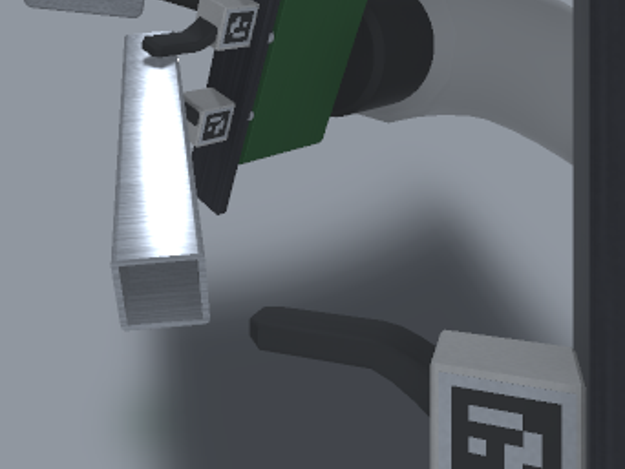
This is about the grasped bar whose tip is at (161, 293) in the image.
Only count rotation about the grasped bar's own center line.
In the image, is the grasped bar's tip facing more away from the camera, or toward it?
Toward

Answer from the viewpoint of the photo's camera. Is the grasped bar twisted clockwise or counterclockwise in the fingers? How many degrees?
Counterclockwise, 15°

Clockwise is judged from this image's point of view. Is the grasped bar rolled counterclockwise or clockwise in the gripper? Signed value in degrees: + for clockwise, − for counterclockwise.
-15
